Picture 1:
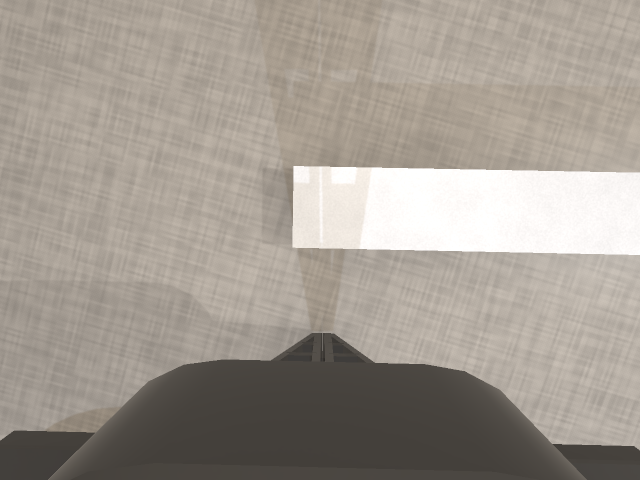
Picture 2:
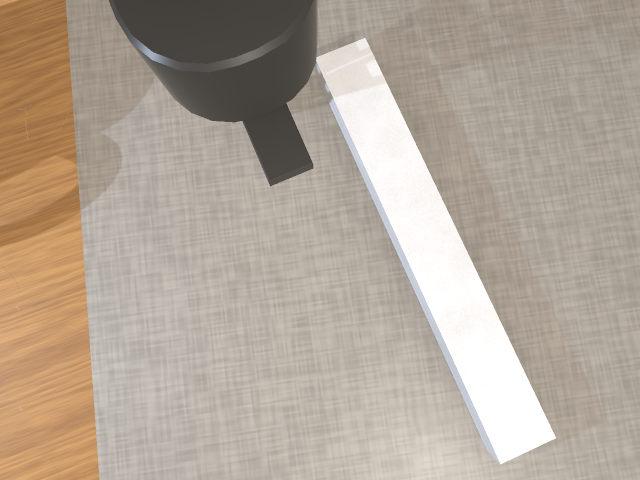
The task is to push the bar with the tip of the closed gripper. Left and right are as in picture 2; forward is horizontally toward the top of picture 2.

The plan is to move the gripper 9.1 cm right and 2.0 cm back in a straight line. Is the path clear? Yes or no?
No
